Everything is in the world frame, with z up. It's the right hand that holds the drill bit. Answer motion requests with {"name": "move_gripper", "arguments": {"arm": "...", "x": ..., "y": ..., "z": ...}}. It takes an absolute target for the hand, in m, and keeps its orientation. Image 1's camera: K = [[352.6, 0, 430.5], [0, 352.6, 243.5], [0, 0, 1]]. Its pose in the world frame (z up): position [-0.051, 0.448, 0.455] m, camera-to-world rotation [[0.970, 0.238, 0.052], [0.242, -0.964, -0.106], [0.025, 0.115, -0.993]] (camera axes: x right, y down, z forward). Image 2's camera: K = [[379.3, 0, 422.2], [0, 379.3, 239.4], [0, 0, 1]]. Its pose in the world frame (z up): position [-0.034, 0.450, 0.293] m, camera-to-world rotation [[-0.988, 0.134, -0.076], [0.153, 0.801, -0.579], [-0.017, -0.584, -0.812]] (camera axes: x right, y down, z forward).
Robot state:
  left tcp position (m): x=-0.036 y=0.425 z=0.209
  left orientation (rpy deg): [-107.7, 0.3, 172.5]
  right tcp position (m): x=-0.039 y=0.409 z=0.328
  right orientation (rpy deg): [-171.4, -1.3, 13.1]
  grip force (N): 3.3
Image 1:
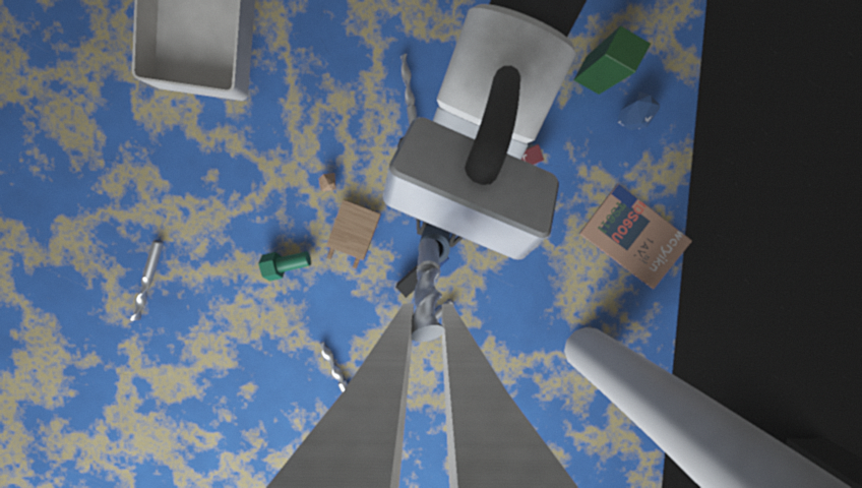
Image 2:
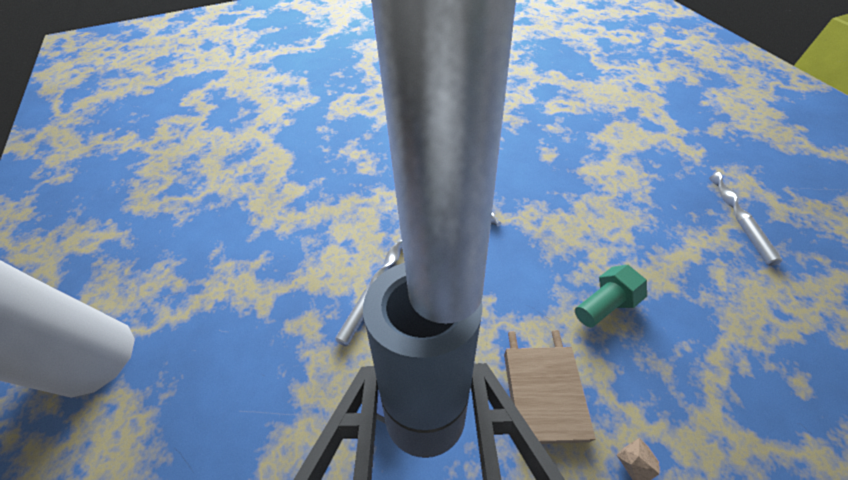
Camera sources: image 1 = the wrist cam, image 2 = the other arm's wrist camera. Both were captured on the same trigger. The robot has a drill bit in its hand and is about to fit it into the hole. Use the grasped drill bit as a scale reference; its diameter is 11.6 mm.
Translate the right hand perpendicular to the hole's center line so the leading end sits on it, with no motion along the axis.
{"name": "move_gripper", "arguments": {"arm": "right", "x": -0.036, "y": 0.407, "z": 0.328}}
